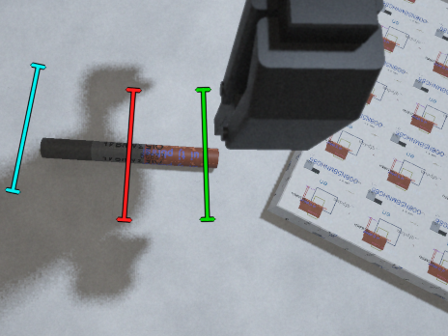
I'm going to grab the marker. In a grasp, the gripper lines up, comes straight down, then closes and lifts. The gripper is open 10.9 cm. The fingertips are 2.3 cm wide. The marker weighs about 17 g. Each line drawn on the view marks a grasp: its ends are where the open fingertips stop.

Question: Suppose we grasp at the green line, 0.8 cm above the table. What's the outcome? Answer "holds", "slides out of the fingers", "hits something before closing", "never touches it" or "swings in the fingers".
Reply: holds
